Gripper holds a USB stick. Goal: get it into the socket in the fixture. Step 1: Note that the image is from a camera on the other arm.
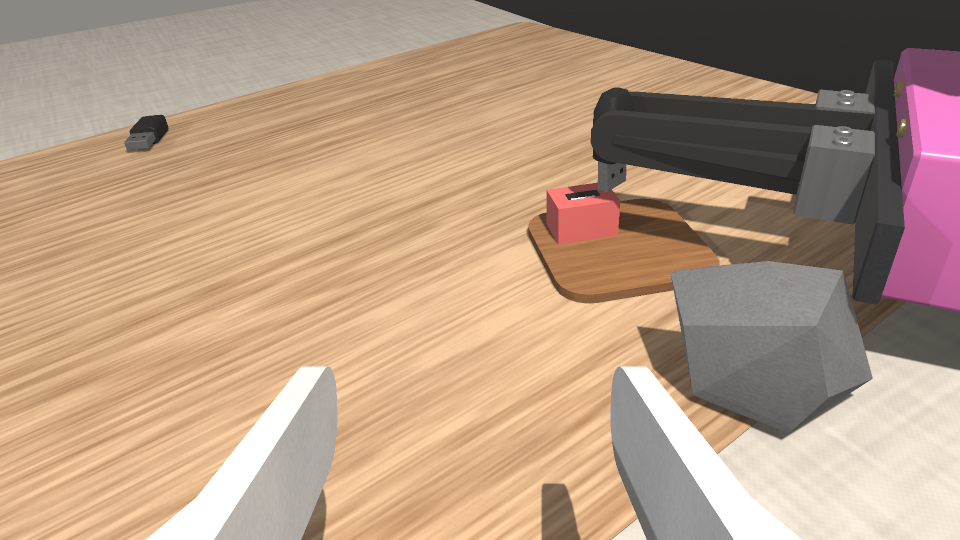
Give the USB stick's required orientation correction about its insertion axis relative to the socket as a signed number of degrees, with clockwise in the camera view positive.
33.5°
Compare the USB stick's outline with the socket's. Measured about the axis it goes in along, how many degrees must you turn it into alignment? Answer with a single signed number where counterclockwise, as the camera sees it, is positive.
-33.5 degrees
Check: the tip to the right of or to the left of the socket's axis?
Right
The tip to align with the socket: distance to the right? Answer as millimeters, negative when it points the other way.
-10.7
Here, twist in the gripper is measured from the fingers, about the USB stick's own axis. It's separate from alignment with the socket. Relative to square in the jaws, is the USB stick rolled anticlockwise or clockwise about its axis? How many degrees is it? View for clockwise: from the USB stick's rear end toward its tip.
20.5° clockwise
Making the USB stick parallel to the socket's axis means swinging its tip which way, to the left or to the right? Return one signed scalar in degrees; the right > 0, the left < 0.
-1.3
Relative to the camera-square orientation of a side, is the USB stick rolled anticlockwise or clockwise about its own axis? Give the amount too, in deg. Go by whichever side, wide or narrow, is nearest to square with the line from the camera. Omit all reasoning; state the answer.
35.5° clockwise
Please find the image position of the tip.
(611, 185)
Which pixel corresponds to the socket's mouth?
(582, 194)
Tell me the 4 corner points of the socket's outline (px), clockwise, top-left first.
(564, 194), (596, 189), (601, 195), (568, 200)
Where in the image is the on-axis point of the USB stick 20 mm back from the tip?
(613, 135)
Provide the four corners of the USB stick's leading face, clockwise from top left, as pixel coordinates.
(597, 189), (616, 177), (626, 180), (607, 193)
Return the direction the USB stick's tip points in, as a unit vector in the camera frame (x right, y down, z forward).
[0.08, 0.82, 0.56]
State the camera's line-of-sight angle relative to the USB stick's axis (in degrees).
62.6
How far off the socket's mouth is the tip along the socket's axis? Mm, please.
4.3 mm
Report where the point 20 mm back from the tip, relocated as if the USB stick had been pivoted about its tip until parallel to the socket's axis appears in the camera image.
(614, 135)
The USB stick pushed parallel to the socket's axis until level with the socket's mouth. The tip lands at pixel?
(611, 195)
